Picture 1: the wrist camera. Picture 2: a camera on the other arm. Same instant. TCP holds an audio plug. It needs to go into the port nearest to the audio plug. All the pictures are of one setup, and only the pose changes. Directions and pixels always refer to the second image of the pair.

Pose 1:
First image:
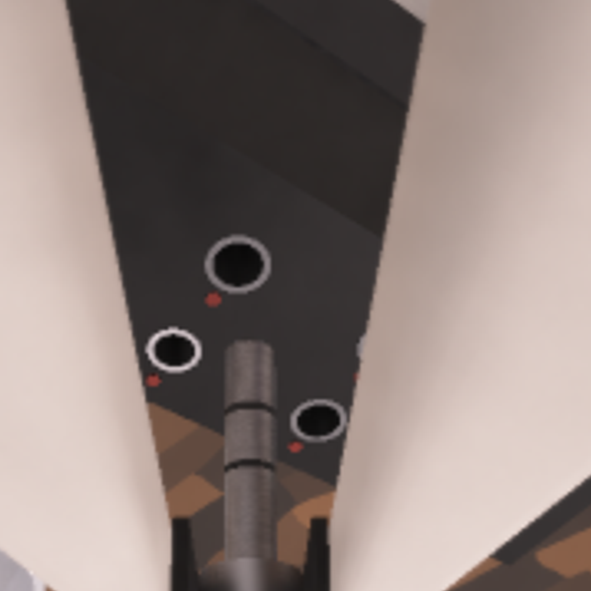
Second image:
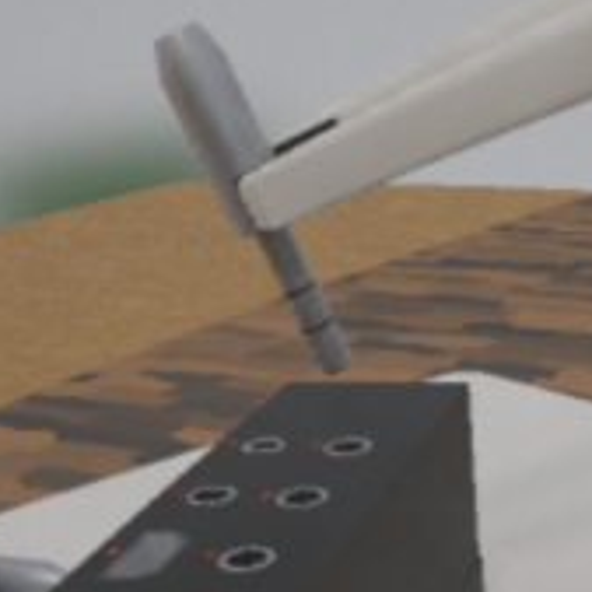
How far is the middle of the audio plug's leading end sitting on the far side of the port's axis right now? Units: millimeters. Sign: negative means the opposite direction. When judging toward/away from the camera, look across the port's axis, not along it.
-1.2
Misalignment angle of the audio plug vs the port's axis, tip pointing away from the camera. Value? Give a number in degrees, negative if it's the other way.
3.6
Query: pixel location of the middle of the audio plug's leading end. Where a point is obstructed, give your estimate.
[338, 368]
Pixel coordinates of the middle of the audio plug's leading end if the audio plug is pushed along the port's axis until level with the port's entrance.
[346, 449]

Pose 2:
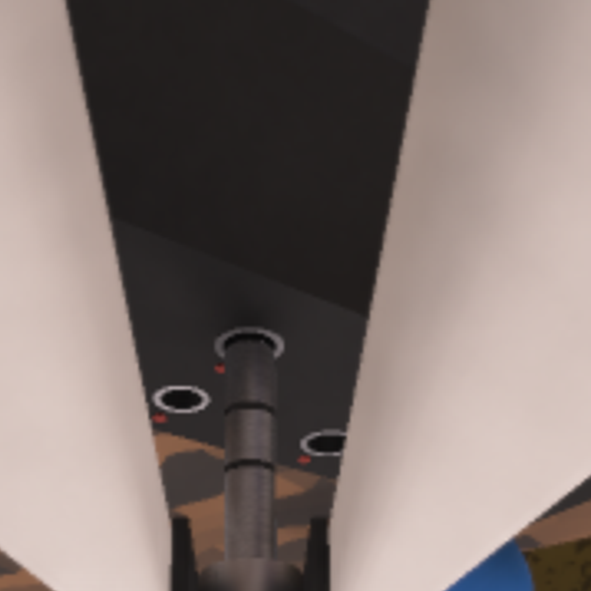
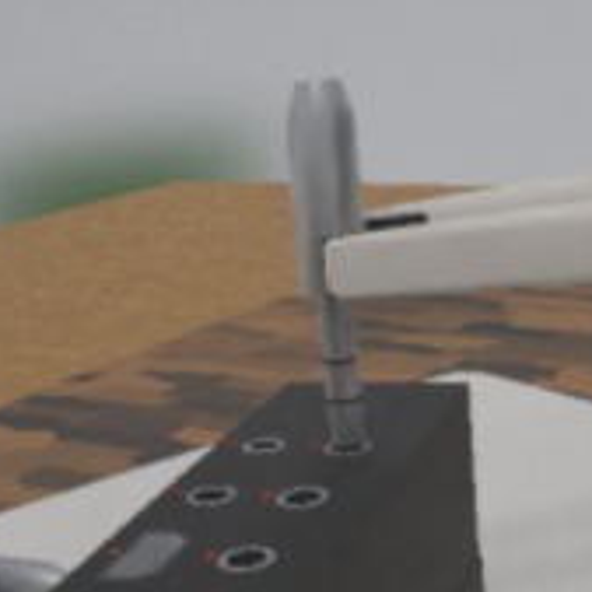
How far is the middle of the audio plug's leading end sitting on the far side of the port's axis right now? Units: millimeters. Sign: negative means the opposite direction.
0.0
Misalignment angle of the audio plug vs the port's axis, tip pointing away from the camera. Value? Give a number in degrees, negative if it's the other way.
0.0
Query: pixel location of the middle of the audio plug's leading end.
[348, 446]
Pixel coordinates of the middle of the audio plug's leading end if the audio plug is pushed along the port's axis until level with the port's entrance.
[348, 447]

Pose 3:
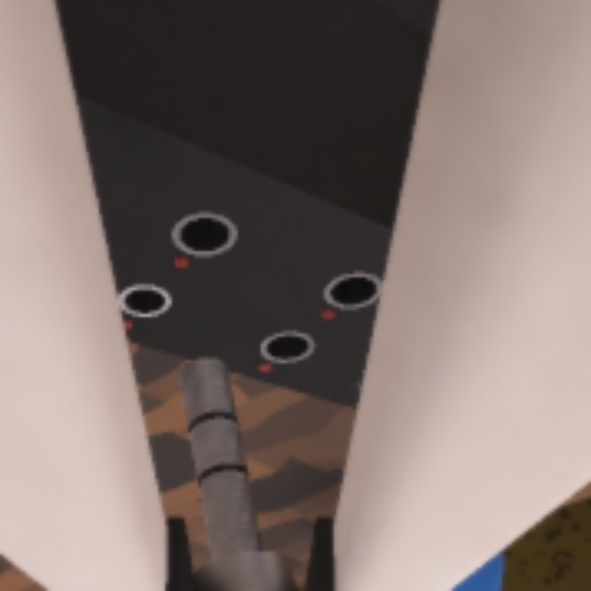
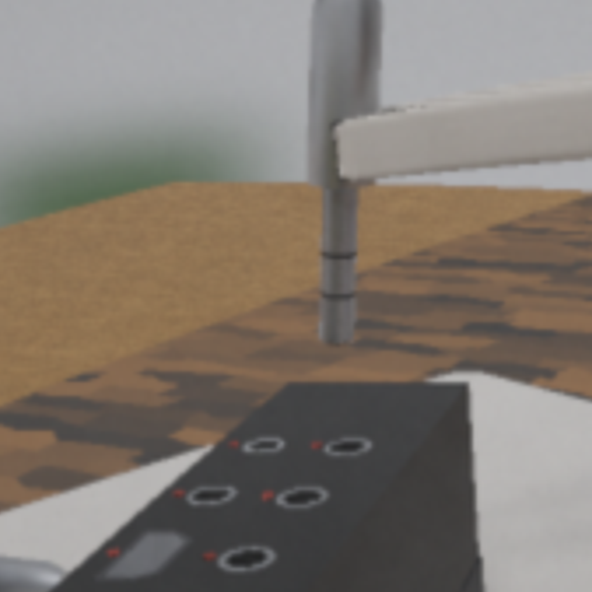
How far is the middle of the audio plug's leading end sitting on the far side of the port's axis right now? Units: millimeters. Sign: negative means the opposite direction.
1.3
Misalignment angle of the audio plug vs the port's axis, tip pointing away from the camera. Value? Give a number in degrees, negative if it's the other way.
5.0
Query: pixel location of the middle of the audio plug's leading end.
[336, 341]
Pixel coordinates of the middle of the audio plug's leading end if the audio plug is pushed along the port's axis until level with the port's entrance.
[346, 445]

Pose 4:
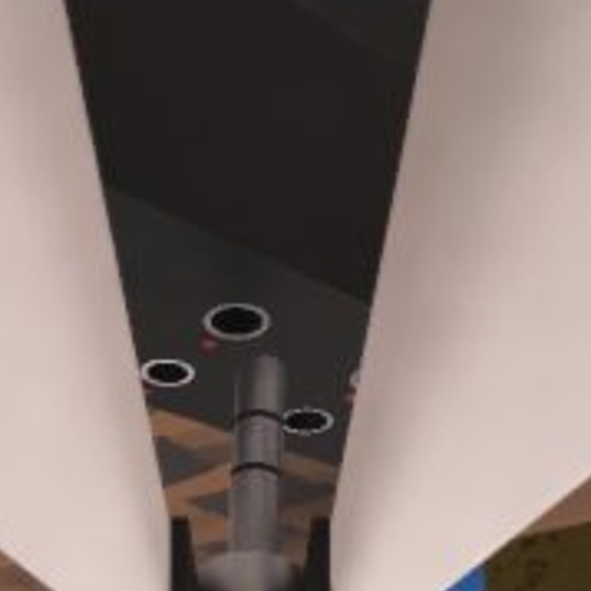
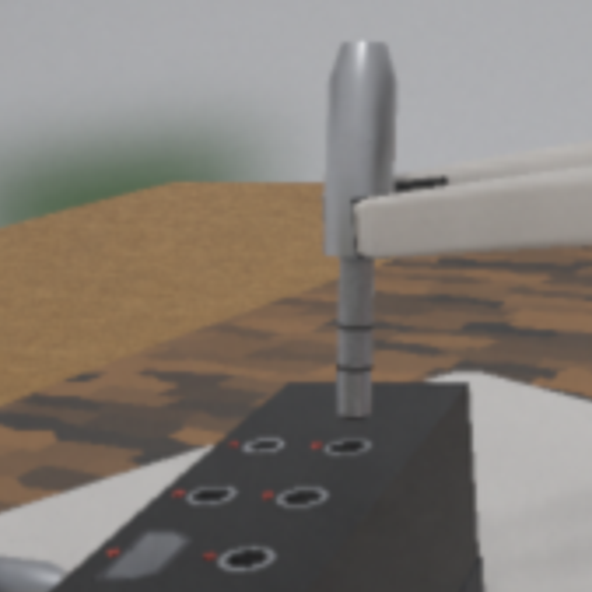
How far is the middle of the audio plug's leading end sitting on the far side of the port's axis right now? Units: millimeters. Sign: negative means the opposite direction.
-2.9
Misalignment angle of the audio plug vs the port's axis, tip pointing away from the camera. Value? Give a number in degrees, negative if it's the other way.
-4.5
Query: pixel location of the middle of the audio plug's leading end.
[353, 417]
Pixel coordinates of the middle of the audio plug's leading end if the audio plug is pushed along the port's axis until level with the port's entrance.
[356, 451]

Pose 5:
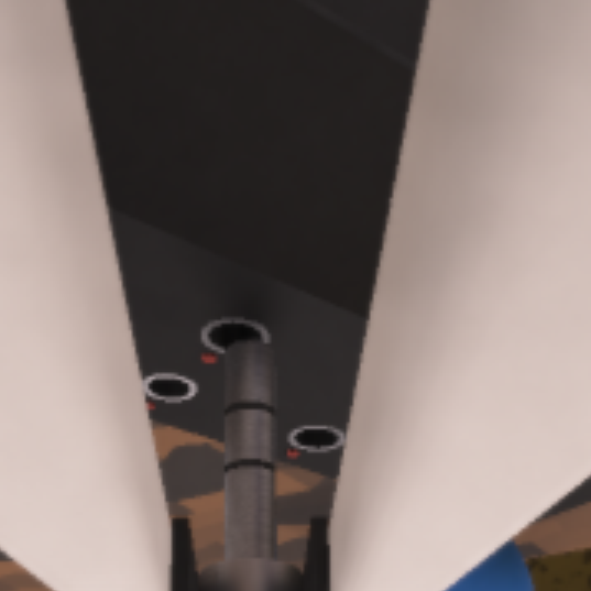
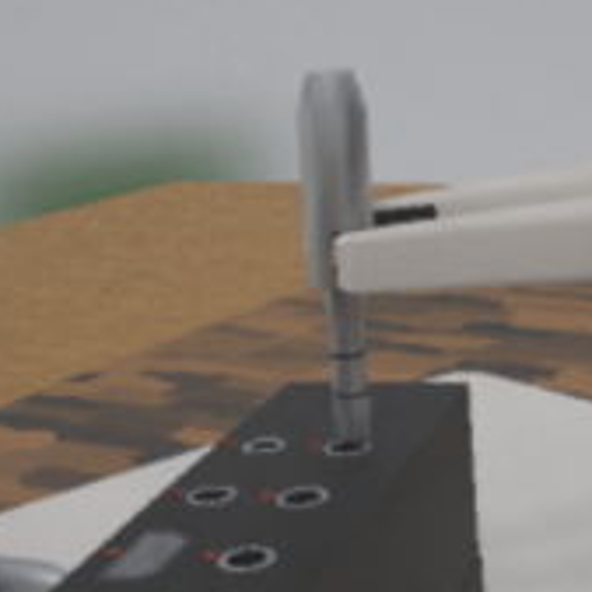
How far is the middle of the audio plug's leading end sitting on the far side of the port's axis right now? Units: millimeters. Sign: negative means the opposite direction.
-1.6
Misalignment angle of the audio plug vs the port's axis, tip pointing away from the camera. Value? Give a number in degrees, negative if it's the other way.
2.4
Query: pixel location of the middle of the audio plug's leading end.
[354, 439]
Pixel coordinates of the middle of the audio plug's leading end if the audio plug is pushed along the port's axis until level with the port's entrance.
[355, 449]

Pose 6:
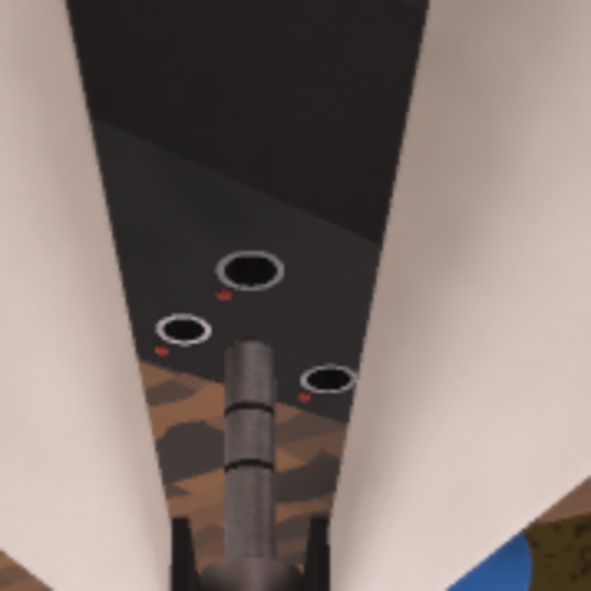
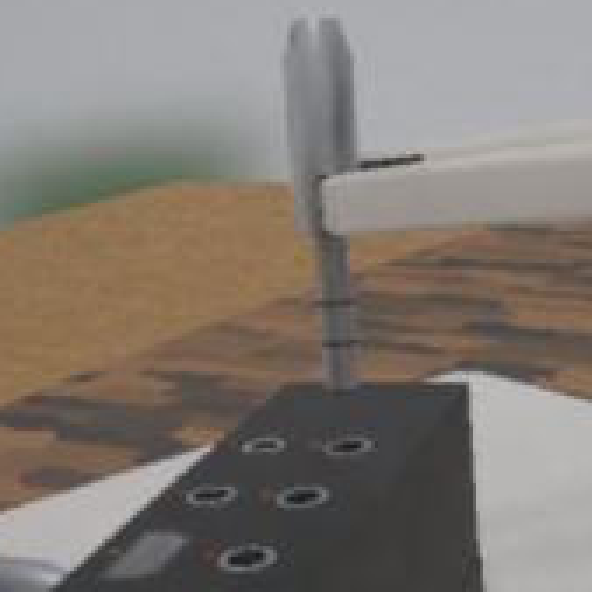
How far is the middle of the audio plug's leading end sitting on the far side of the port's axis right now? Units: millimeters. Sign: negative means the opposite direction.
0.2
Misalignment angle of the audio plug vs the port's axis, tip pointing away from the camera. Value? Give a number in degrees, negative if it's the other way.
0.0
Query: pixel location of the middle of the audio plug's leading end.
[342, 390]
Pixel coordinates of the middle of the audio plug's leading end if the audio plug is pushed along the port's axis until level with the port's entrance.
[347, 446]
